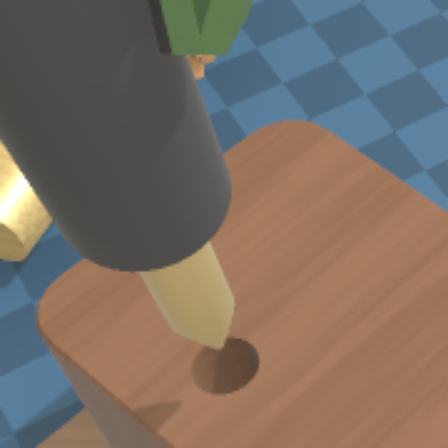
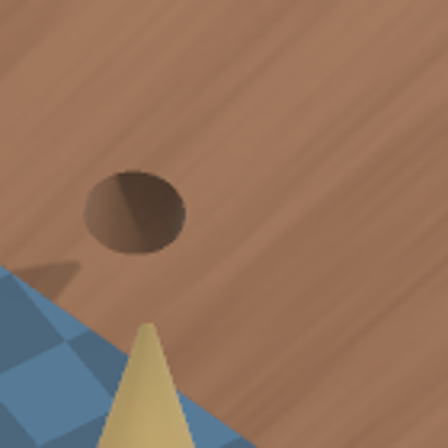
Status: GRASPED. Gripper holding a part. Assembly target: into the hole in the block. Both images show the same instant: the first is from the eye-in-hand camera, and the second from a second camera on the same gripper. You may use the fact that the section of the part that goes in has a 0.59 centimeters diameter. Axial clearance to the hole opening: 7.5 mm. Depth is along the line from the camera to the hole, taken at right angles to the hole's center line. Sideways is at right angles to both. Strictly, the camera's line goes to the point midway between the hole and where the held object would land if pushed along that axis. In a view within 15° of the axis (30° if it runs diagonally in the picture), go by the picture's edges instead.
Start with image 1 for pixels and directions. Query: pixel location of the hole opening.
(225, 365)
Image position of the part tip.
(218, 345)
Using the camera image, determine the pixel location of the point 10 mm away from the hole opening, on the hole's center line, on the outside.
(198, 306)
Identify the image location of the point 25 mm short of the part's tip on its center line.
(157, 222)
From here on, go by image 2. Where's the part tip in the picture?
(147, 326)
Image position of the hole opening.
(134, 213)
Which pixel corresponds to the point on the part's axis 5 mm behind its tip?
(146, 398)
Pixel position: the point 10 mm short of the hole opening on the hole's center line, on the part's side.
(116, 319)
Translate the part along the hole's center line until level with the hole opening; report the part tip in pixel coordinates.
(158, 247)
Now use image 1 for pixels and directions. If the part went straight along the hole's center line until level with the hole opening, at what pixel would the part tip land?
(237, 388)
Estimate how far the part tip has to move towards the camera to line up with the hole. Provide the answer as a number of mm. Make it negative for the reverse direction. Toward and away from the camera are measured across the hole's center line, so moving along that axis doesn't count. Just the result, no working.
-3
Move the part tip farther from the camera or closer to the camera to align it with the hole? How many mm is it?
3 mm farther
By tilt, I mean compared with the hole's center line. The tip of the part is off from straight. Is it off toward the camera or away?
away
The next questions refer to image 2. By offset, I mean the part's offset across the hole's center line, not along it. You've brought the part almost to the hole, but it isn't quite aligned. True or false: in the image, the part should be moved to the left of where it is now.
True
